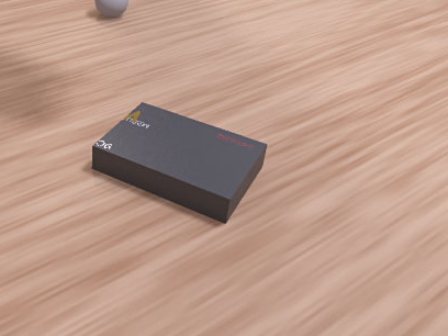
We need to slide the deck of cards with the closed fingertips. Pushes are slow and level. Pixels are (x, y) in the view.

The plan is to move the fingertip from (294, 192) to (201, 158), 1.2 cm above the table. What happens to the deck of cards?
It slides along with almost no turn.
